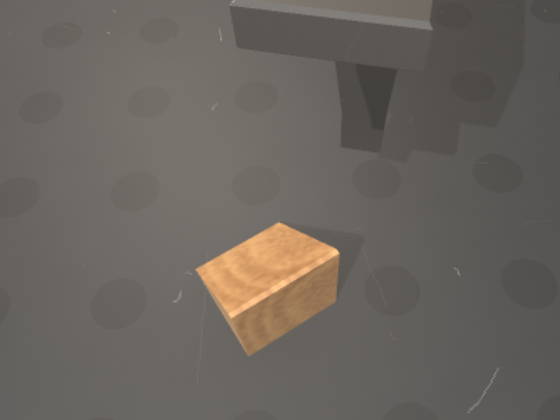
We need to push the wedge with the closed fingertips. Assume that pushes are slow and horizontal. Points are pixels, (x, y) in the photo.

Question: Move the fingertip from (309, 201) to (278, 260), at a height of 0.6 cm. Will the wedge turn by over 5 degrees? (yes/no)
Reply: yes
